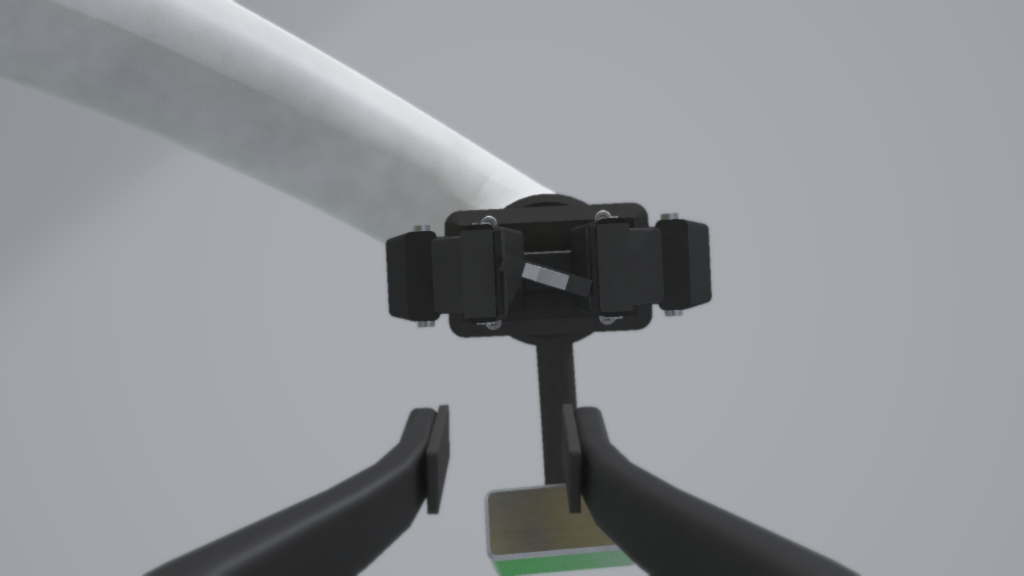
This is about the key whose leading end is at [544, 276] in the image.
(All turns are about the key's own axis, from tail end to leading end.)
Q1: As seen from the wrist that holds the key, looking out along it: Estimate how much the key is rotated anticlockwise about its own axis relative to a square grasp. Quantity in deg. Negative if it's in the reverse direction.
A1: 20
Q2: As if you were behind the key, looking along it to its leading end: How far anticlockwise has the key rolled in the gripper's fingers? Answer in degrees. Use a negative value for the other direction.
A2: 20
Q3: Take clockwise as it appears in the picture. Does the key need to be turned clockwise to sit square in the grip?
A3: no
